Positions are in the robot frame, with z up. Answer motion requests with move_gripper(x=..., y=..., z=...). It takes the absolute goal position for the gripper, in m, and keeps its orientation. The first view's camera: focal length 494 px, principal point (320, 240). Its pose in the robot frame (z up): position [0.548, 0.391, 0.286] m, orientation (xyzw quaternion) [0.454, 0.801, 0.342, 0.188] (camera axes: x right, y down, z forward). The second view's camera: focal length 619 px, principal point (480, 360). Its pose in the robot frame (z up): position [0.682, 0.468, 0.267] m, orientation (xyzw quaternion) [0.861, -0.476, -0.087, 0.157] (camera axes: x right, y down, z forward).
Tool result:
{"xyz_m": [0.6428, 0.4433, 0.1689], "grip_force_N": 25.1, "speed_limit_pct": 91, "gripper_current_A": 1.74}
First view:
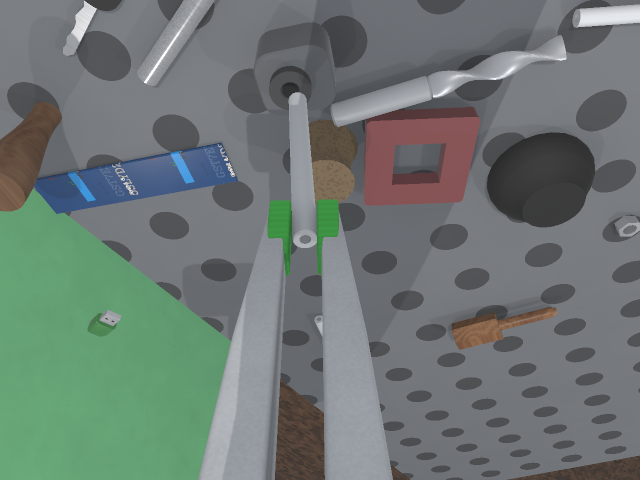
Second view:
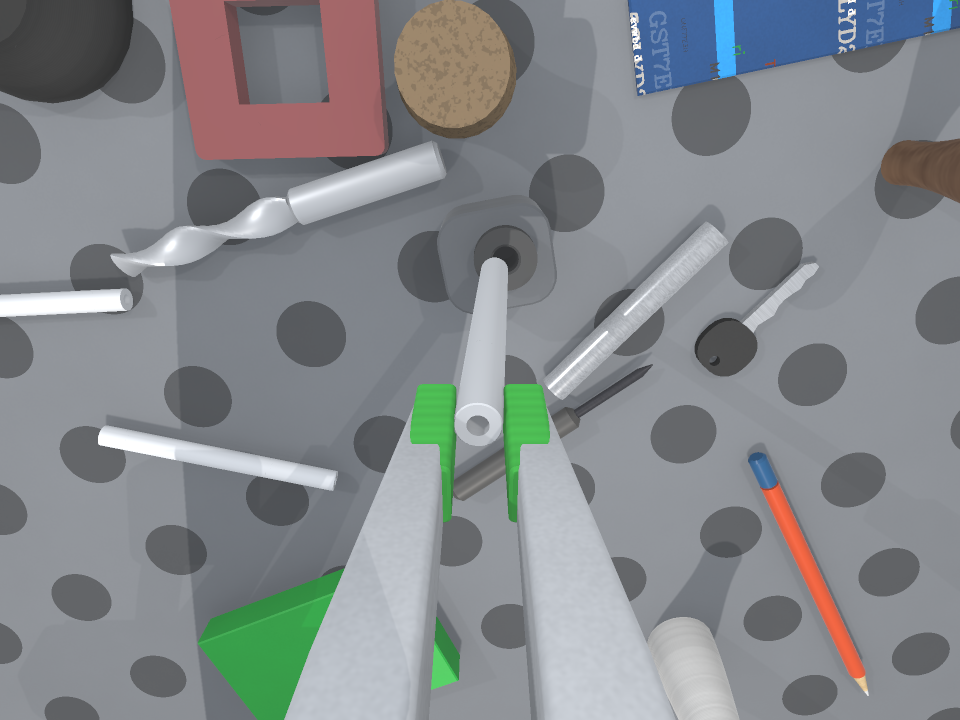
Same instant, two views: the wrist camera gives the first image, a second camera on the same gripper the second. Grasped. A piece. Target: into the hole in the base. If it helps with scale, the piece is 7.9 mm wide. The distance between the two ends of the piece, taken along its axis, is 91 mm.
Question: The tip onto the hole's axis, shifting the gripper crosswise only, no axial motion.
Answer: move_gripper(x=0.6457, y=0.4408, z=0.1689)
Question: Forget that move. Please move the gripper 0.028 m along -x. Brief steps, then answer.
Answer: Now at [0.6428, 0.4433, 0.1689]
Move by [-0.0280, 0.0000, 0.0000]
x: 0.6428 - 0.0280 = 0.6148
y: 0.4433 + 0.0000 = 0.4433
z: 0.1689 + 0.0000 = 0.1689
=> move_gripper(x=0.6148, y=0.4433, z=0.1689)
